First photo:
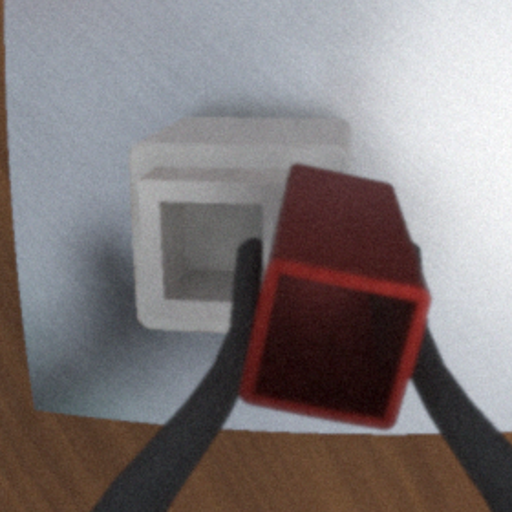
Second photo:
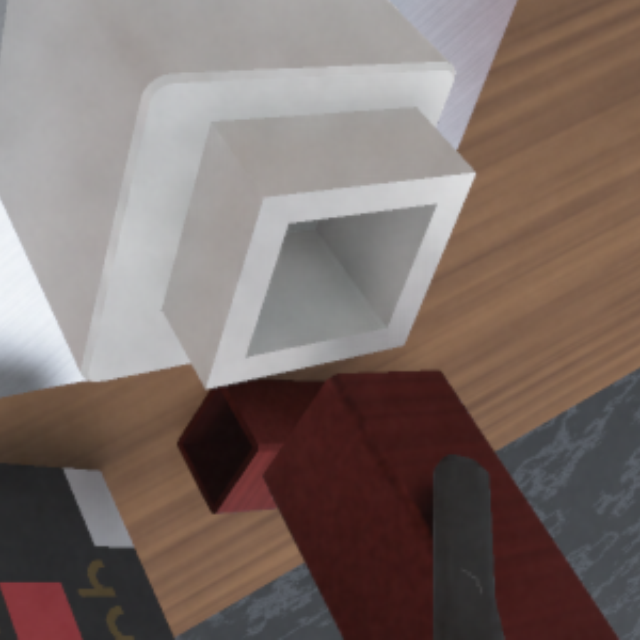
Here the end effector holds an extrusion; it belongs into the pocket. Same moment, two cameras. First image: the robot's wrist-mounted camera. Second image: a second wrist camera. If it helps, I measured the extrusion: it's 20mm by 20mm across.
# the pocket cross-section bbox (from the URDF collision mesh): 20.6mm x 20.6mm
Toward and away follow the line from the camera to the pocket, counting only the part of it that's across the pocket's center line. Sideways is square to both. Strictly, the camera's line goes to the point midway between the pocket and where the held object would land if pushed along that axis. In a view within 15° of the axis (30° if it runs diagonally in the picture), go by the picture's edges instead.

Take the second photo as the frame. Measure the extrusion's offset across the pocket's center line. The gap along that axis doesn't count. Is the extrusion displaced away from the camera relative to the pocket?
Yes
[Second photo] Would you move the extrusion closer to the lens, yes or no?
Yes
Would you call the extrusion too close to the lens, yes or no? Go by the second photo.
No
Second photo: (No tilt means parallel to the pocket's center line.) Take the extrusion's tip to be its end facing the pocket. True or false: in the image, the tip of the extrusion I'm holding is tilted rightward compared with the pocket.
True
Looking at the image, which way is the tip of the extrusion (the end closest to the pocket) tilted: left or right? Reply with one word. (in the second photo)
right
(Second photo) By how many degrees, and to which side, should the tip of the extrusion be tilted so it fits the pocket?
3° to the left
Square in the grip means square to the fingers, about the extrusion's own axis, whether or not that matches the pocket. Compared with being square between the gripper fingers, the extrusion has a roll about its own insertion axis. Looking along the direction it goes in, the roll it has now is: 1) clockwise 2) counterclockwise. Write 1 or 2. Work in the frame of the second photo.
1
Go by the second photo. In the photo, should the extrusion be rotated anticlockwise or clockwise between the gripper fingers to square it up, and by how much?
It should be rotated 13° anticlockwise between the fingers.
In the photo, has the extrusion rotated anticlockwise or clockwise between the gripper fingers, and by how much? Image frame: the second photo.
It has rotated 13° clockwise between the fingers.
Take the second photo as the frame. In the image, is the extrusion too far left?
Yes
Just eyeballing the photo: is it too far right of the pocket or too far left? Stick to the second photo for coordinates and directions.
It's too far left.
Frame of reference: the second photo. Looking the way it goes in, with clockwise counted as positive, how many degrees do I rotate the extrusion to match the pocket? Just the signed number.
-13
